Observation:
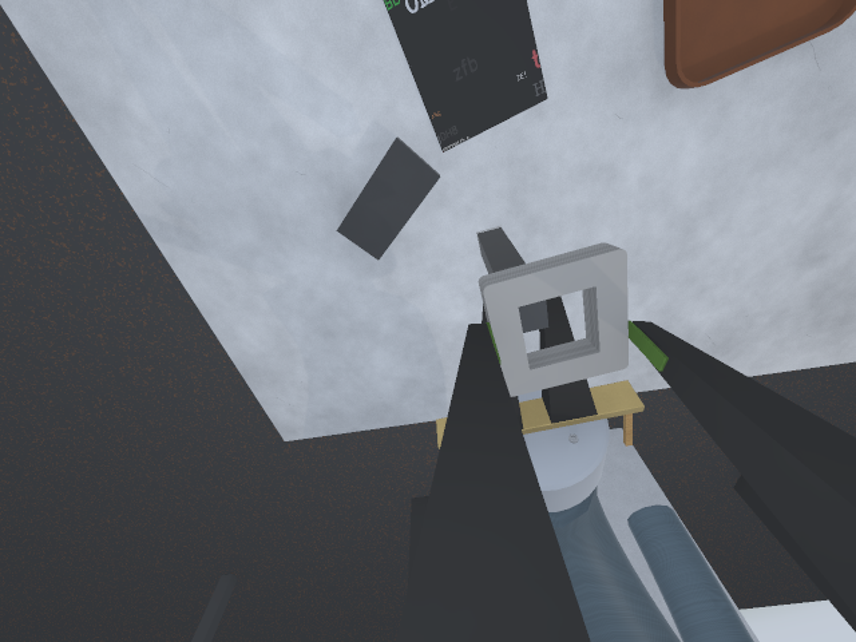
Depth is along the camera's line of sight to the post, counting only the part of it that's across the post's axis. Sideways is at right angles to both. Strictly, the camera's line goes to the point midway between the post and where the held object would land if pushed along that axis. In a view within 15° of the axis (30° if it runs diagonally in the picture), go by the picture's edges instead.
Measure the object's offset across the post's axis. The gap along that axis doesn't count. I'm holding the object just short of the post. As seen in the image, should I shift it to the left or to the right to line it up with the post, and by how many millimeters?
To the left, 6.0 mm
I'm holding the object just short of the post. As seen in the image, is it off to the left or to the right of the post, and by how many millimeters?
To the right, 6.0 mm
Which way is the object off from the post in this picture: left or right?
right
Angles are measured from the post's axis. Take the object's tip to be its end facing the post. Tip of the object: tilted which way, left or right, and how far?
5° to the left
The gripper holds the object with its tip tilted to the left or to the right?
The tip is tilted to the left.
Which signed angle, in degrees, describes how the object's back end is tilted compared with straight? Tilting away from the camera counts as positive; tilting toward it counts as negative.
-5°
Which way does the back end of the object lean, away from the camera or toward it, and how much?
Toward the camera, 5 degrees.
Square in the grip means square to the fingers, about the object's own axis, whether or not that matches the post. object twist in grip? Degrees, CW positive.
-15°
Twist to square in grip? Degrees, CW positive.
+15°
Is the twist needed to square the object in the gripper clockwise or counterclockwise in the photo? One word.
clockwise
